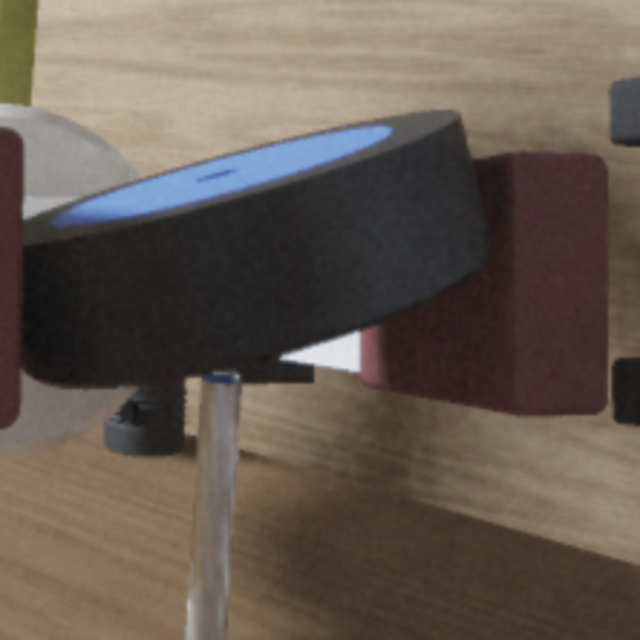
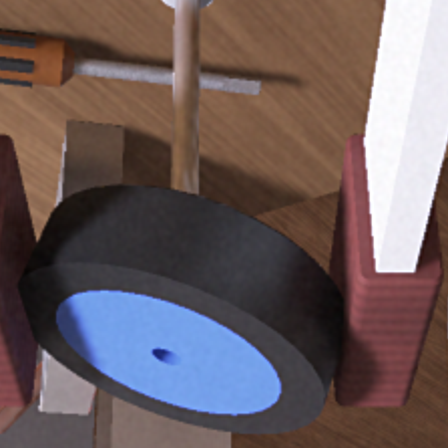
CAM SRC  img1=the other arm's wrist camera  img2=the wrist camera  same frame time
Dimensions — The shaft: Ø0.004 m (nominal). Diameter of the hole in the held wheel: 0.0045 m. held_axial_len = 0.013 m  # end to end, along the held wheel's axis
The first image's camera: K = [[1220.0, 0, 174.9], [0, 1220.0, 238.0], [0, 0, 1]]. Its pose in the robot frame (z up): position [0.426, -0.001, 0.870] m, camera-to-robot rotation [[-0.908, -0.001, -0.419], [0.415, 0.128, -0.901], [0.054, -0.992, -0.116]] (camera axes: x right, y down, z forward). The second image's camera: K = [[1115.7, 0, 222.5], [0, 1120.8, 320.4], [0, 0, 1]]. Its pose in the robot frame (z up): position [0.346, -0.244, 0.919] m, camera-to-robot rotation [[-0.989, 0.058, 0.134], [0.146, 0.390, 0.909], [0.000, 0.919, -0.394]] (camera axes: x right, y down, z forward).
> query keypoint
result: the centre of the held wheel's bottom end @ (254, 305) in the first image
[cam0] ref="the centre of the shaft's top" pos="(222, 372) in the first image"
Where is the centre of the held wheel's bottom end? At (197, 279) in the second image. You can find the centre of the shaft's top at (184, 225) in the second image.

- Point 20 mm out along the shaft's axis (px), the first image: (234, 167)
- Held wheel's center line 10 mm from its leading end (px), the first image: (227, 204)
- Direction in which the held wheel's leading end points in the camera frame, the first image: [0.27, 0.95, 0.13]
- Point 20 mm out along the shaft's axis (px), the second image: (182, 356)
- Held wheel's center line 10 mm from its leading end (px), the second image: (174, 339)
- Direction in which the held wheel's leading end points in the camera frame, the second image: [0.31, -0.84, 0.44]
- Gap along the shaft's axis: 7.1 mm
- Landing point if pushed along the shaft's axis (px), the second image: (197, 235)
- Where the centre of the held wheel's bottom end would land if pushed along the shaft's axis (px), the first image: (249, 378)
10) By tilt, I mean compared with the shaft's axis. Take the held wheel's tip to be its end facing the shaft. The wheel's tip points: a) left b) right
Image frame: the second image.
b
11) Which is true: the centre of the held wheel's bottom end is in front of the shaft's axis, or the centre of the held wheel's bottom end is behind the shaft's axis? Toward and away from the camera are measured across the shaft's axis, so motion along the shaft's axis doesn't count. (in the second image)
Behind
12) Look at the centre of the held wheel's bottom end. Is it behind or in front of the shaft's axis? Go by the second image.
Behind
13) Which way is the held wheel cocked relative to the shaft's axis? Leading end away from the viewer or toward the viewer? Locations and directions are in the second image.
Away
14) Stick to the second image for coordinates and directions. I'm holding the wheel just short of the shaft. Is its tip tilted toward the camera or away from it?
Away from the camera.
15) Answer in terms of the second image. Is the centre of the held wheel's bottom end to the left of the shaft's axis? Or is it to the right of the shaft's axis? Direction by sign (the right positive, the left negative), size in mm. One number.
2.0
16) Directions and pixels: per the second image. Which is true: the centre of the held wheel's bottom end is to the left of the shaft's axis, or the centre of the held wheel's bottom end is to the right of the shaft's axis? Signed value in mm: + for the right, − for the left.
2.0
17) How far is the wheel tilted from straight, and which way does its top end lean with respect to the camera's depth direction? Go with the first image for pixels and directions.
2 degrees, top end toward the camera
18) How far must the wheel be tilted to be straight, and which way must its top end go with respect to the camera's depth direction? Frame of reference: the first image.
2 degrees, top end away from the camera
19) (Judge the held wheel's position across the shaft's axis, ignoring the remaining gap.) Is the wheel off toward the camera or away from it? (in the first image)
toward
